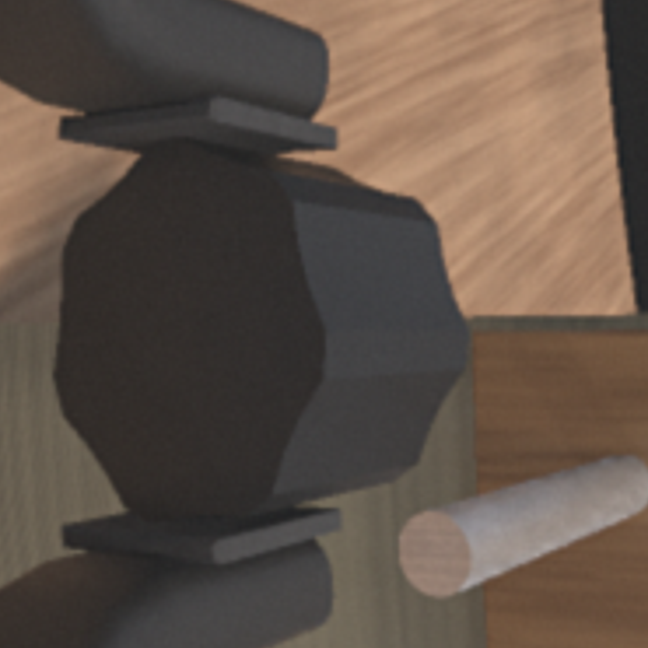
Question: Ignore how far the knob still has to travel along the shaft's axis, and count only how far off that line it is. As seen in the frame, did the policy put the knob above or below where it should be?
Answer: Above
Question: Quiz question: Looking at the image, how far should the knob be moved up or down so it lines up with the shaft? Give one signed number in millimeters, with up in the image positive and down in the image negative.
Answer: -20.2 mm
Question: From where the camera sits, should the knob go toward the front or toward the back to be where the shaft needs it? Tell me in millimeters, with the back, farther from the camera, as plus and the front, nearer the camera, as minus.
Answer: +9.1 mm
